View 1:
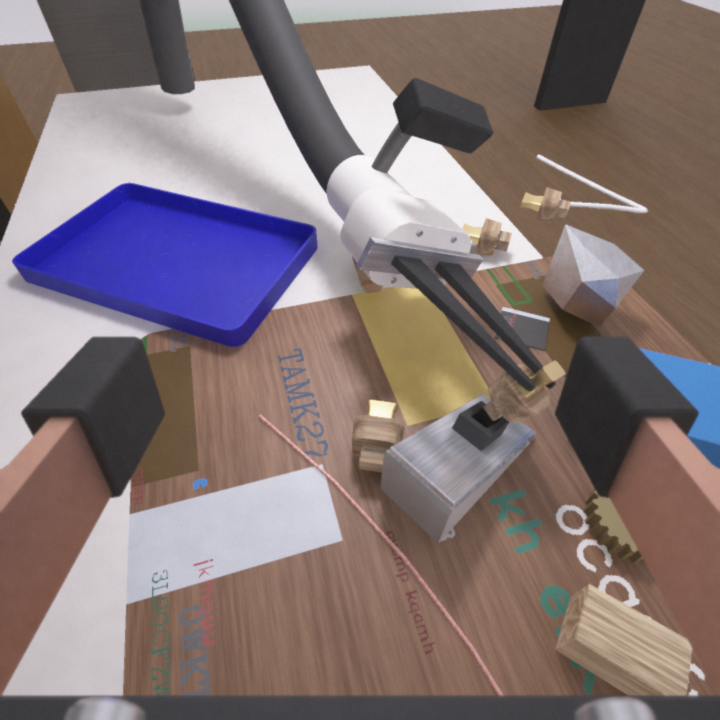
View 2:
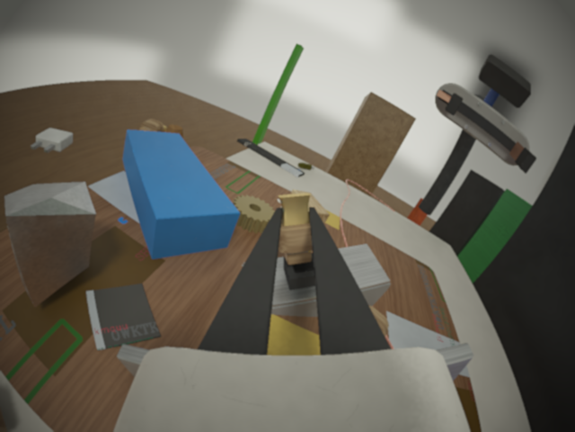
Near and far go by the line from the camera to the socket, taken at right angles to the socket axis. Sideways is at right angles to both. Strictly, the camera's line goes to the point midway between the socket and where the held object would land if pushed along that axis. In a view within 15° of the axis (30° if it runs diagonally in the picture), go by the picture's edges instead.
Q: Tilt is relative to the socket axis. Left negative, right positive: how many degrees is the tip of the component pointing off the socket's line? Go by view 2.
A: 6°
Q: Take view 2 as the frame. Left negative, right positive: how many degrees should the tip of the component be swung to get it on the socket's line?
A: -6°
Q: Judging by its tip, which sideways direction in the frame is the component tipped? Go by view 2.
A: Right
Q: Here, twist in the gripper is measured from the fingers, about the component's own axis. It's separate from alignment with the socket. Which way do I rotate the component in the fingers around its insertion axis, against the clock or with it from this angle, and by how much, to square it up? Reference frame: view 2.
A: With the clock, 13°
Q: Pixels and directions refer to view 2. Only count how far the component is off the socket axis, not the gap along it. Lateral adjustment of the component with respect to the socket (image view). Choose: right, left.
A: Right
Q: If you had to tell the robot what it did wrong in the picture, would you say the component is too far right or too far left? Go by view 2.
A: I'd say it's too far left.
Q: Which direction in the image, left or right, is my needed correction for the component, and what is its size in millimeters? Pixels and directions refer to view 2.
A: Right, 5 mm
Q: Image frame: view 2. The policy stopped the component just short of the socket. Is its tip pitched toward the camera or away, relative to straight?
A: Its tip is pitched toward the camera.
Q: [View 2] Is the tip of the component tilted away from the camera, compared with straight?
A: No
